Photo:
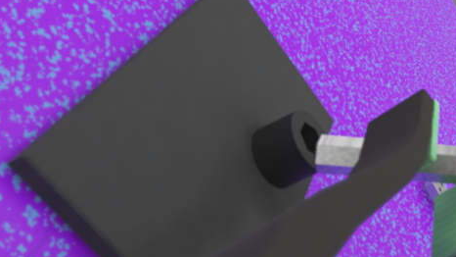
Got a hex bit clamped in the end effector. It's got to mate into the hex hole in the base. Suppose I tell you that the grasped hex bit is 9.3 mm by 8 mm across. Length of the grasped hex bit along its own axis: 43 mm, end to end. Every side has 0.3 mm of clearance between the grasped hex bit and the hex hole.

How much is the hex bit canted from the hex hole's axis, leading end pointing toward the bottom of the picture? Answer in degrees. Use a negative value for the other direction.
-30

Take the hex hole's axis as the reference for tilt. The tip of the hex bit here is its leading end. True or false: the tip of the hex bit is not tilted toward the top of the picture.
False

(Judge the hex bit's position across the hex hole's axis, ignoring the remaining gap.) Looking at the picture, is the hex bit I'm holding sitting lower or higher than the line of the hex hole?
lower

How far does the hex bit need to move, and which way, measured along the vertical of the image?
3.7 mm toward the top

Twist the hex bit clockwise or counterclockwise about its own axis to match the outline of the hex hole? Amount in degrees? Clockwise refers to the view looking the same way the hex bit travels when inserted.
3° counterclockwise

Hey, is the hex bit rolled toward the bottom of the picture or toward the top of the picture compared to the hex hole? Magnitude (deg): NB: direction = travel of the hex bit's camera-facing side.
3° up

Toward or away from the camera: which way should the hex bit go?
Away from the camera

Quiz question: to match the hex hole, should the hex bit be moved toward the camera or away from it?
Away from it

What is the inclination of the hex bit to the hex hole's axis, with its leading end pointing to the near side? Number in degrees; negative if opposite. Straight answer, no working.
14

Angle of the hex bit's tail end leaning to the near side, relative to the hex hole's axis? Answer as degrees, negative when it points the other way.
-14

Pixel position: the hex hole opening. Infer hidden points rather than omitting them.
(311, 139)

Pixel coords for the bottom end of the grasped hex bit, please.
(317, 153)

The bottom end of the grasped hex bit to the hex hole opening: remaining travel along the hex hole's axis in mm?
4.6 mm

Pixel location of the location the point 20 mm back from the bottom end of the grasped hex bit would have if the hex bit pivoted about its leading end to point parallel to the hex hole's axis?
(388, 119)

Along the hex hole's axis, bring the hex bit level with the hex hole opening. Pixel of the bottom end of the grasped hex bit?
(301, 161)

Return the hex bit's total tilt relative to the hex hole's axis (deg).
33
